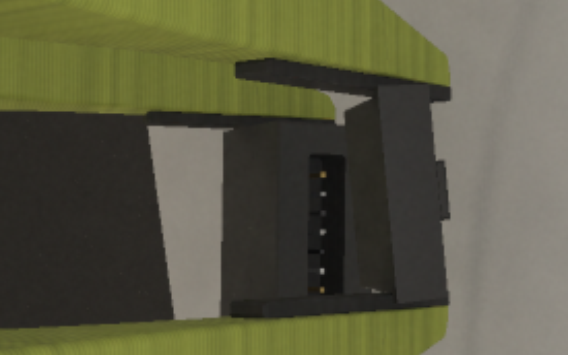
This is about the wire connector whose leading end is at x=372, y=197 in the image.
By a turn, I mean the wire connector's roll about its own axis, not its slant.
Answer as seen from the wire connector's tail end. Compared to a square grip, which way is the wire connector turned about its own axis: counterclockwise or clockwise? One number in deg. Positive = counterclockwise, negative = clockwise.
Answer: 6
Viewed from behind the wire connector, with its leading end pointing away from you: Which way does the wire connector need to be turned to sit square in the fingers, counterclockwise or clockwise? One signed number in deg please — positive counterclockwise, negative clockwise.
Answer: -6
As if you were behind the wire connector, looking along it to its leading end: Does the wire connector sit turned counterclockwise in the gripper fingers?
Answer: yes
